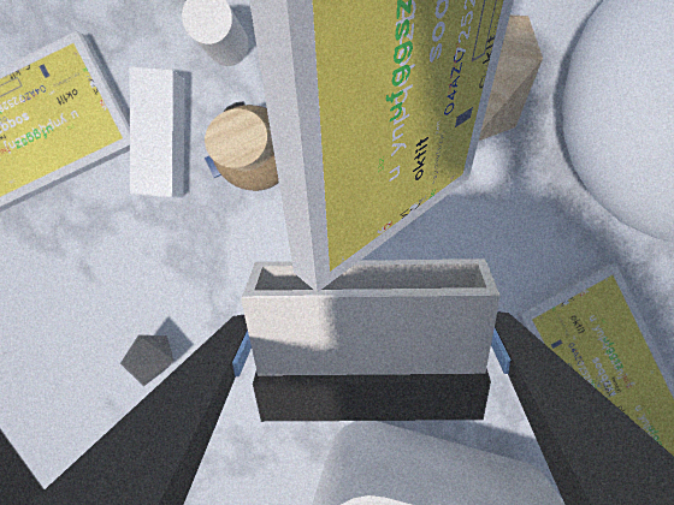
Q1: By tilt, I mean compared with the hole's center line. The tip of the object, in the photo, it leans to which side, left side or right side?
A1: left
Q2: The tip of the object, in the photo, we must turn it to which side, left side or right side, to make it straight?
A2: right
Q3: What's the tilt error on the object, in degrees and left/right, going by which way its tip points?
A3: 2° left
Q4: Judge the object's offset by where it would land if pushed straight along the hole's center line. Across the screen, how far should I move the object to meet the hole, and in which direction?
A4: 5.0 mm to the left
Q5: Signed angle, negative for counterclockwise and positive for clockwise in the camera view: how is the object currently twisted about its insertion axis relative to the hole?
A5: -46°
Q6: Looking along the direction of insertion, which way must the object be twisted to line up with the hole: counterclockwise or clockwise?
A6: clockwise
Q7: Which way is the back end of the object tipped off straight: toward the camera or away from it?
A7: The back end is tipped toward the camera.
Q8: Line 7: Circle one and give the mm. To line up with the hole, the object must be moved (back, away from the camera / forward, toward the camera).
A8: Forward, toward the camera, 3.2 mm
